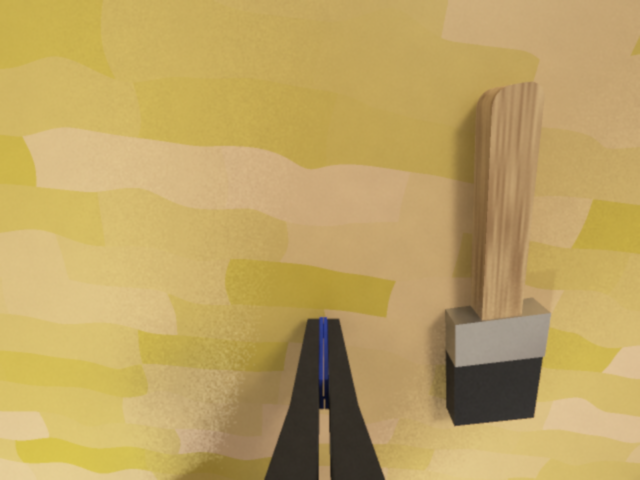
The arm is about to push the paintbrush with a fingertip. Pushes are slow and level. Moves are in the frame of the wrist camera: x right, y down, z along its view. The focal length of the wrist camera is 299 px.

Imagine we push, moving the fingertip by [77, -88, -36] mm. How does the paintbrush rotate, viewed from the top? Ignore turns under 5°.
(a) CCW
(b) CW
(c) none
b

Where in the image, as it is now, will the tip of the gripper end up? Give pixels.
[520, 133]
